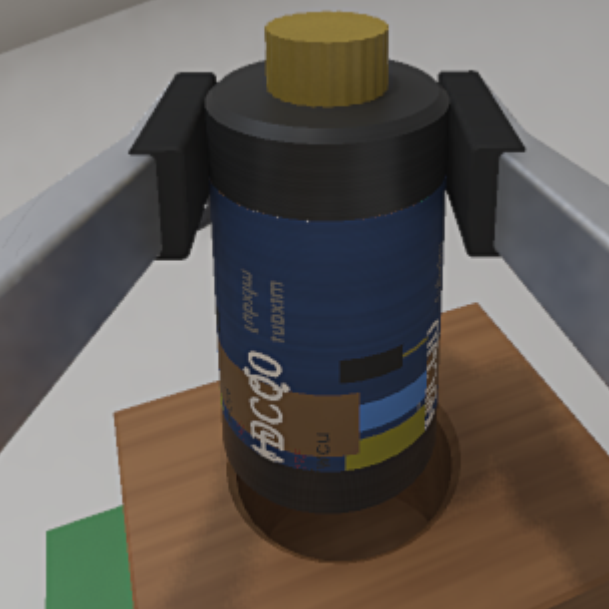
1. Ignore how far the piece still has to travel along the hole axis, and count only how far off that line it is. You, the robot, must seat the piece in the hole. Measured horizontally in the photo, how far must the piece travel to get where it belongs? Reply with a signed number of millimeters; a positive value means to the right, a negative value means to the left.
+2.7 mm

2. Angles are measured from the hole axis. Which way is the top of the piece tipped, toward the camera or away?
away

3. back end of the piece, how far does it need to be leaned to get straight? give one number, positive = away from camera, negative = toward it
-3°

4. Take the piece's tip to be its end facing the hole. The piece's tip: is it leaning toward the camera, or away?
toward

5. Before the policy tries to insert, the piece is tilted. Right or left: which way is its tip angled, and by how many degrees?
Left, 3 degrees

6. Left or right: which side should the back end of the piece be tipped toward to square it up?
Left

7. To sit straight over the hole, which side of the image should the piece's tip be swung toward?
Right
